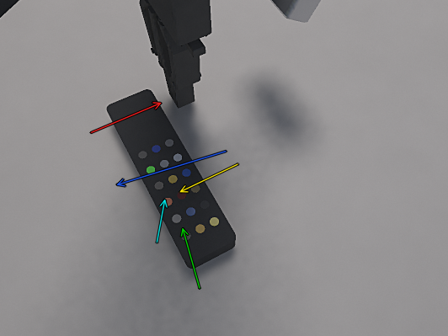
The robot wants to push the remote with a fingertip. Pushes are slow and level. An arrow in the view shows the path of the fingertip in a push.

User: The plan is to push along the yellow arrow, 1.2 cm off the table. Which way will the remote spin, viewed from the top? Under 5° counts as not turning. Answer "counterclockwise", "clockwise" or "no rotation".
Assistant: clockwise
